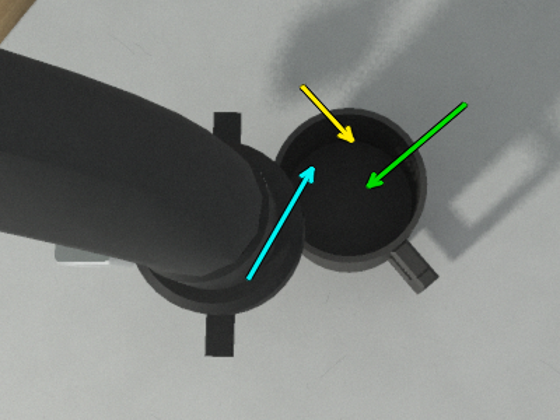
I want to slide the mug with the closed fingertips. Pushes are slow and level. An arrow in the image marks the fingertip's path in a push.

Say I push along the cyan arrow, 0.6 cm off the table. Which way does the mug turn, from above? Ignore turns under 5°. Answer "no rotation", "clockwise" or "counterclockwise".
clockwise
